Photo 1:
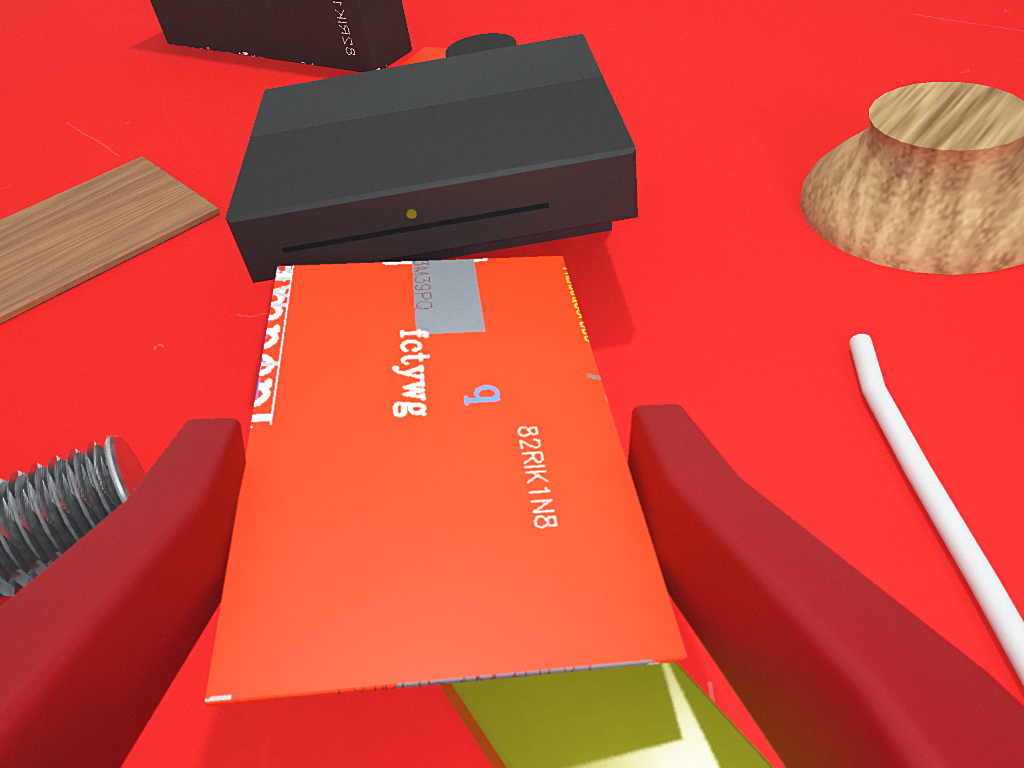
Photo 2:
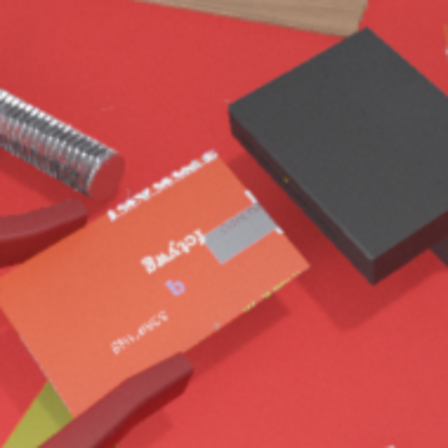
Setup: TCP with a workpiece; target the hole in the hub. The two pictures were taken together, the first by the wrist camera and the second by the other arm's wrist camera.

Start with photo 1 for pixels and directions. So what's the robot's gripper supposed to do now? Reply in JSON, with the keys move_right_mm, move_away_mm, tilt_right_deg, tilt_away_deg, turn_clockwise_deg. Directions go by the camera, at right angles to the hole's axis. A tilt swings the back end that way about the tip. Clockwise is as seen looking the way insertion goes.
{"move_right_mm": -1.3, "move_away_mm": -0.4, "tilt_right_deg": -1, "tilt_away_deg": 1, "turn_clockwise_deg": -10}
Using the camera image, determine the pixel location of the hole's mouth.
[415, 227]
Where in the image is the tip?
[422, 262]
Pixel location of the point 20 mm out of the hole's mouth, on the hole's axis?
[416, 285]
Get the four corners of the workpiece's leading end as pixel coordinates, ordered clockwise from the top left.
[285, 265], [555, 255], [554, 259], [285, 269]
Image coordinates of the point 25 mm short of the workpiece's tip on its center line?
[428, 343]
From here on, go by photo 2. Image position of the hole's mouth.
[287, 185]
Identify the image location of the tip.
[260, 206]
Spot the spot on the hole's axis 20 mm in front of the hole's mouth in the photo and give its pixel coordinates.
[238, 215]
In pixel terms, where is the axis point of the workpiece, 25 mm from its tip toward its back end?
[198, 246]
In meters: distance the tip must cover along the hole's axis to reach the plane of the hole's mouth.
0.0118 m
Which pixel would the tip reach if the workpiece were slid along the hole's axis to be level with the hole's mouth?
[289, 188]
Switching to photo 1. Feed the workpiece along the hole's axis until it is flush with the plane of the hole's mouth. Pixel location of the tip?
[421, 229]
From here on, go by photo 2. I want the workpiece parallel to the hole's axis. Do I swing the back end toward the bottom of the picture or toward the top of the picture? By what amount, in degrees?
Up, 1°
